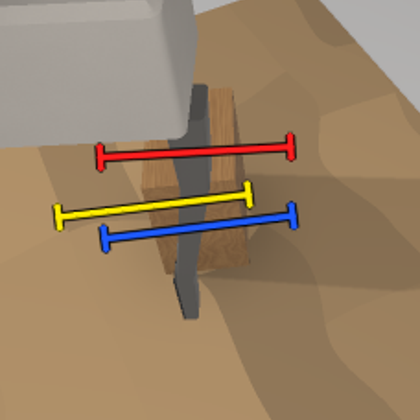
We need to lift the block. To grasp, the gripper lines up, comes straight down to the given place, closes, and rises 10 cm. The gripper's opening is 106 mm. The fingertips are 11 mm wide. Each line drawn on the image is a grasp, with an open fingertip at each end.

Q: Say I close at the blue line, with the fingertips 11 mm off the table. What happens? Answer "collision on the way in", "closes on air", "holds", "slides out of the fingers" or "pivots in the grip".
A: holds
